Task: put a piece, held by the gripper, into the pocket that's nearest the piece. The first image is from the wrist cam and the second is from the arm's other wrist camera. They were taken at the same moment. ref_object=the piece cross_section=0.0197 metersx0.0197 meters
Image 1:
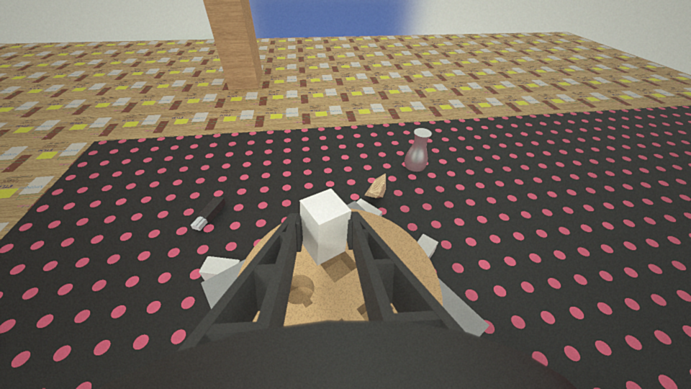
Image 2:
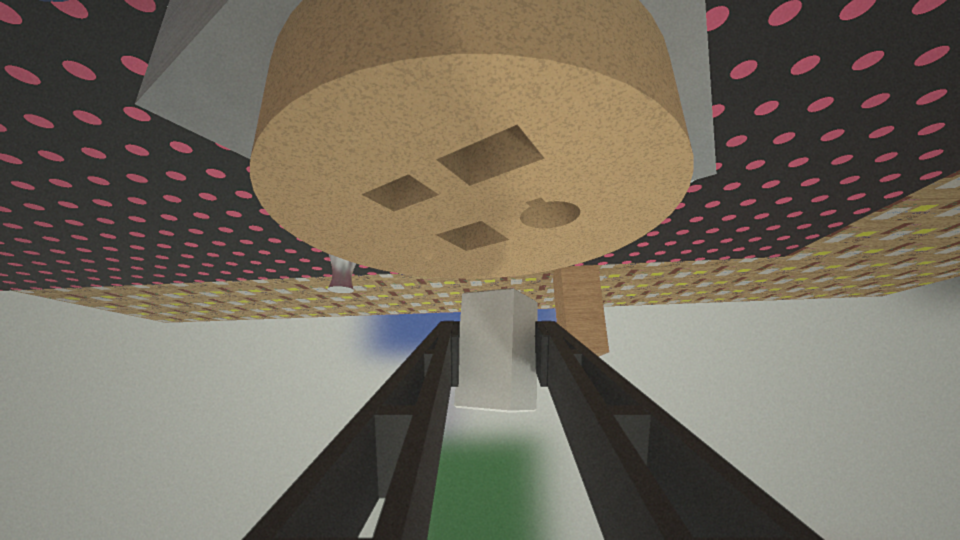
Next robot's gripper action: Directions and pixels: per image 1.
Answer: Swing the piece's tail end 5 deg left, pivoting on its tip. Turn it 2 deg counterclockwise, as seen from its tail end. Move the piece 0.94 cm right and 0.27 cm away from the camera. Then guide it straight in.

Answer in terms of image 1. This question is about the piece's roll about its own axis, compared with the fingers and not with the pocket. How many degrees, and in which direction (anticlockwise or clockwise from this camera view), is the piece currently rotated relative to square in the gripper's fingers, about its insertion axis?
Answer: 31°, anticlockwise

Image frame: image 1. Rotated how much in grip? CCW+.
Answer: +31°
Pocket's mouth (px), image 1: (337, 263)
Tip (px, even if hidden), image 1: (322, 247)
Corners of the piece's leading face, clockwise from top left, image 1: (302, 242), (327, 231), (343, 251), (317, 265)
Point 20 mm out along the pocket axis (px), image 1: (337, 246)
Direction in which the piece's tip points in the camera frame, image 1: [-0.09, 0.73, 0.68]
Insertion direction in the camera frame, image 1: [-0.02, 0.72, 0.69]
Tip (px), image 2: (500, 296)
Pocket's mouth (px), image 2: (473, 237)
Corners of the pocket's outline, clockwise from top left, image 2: (434, 234), (481, 220), (509, 239), (466, 251)
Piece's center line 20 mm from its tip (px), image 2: (498, 354)
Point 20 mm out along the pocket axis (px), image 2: (474, 288)
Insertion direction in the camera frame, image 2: [-0.02, -0.95, 0.32]
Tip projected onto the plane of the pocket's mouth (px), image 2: (498, 233)
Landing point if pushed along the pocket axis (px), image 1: (324, 267)
